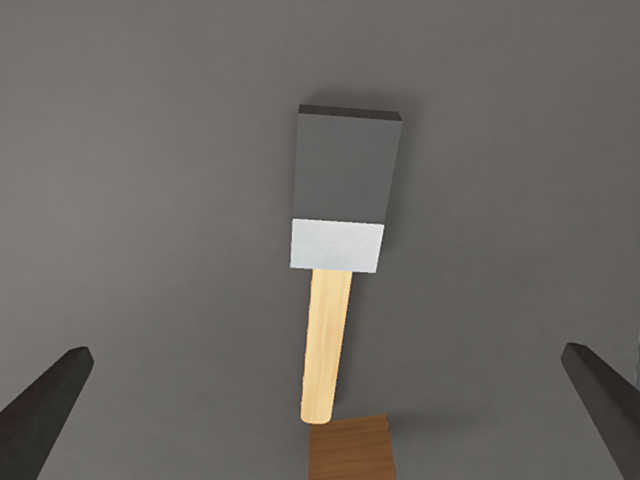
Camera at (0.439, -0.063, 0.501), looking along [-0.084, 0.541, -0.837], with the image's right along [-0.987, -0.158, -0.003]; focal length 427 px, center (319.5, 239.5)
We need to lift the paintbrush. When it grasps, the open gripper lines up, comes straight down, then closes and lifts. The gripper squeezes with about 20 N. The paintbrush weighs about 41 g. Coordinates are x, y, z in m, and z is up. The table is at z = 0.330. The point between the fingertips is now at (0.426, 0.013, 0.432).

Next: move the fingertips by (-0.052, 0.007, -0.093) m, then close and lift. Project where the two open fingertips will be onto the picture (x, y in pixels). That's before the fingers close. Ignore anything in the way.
(314, 215) and (568, 212)

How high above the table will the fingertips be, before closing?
0.009 m

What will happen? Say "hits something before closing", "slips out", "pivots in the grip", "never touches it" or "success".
hits something before closing
